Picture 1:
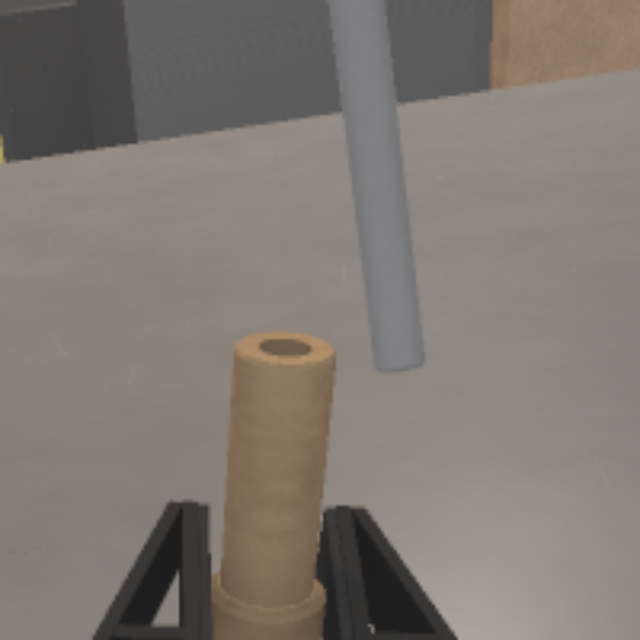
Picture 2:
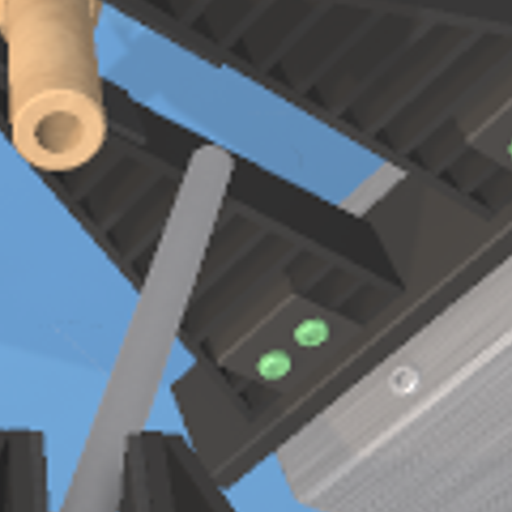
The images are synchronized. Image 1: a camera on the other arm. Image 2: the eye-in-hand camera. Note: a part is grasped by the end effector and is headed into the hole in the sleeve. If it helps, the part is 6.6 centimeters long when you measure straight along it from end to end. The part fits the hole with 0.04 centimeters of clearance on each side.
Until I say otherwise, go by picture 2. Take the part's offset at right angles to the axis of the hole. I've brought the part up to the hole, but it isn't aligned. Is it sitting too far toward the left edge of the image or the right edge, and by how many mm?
The right edge, 16 mm
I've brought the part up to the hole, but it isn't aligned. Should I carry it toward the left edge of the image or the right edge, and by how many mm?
The left edge, 16 mm
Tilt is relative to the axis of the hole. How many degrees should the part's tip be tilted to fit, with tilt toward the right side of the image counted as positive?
-17°
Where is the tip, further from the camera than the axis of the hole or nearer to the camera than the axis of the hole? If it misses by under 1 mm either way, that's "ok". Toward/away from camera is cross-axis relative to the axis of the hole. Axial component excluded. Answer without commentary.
Further
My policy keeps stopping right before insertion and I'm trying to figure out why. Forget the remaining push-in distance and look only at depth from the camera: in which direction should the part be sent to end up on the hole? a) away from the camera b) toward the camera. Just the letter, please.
b
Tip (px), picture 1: (400, 368)
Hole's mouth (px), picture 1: (285, 347)
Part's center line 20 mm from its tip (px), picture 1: (373, 144)
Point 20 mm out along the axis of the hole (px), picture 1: (301, 150)
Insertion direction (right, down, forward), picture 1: [-0.02, 0.89, 0.46]
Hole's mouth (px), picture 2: (59, 132)
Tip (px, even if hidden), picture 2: (212, 161)
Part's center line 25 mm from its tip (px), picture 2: (166, 292)
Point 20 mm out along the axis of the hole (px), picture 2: (68, 234)
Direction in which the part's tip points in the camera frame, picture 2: [0.31, -0.64, 0.70]
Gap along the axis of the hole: 0.3 cm
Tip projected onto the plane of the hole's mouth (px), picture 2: (209, 144)
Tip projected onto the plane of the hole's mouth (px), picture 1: (395, 404)
